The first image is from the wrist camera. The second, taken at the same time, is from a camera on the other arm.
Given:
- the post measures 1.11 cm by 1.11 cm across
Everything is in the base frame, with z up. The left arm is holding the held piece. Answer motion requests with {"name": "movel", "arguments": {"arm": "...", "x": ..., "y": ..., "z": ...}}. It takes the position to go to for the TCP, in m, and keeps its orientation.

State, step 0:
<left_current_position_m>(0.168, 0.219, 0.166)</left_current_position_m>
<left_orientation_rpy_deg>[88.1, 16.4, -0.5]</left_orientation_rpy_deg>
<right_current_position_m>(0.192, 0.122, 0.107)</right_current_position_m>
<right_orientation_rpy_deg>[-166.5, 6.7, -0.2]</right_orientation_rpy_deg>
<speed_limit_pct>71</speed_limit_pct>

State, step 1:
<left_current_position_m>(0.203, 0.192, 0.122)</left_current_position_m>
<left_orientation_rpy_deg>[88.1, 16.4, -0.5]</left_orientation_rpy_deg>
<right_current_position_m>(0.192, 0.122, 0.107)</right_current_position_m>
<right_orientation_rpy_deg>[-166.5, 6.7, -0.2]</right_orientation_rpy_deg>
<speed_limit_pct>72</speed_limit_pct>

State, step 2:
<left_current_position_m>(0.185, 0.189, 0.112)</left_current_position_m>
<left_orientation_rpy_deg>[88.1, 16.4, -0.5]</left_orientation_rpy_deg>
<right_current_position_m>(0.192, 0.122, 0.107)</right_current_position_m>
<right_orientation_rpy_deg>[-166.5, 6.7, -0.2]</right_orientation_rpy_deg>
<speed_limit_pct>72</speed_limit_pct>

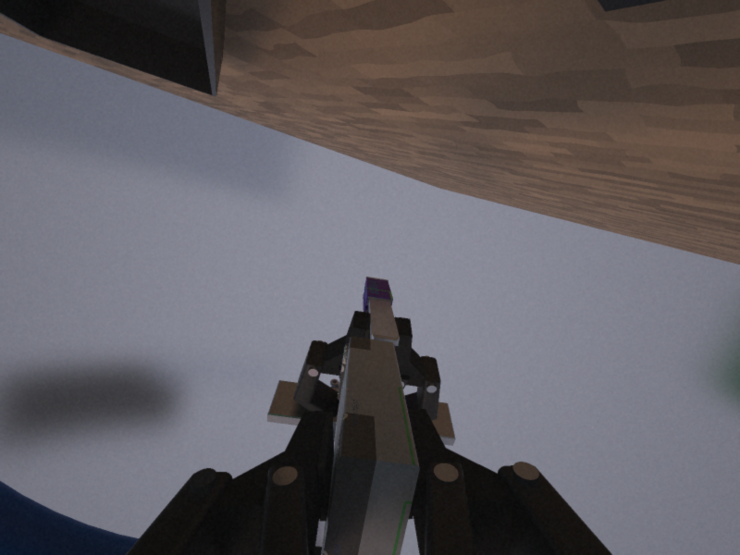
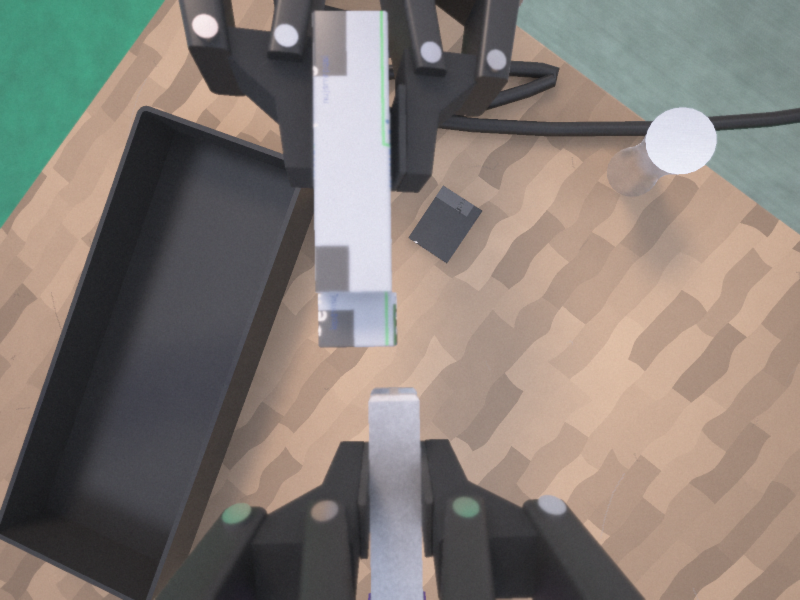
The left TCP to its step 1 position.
{"name": "movel", "arguments": {"arm": "left", "x": 0.203, "y": 0.192, "z": 0.122}}
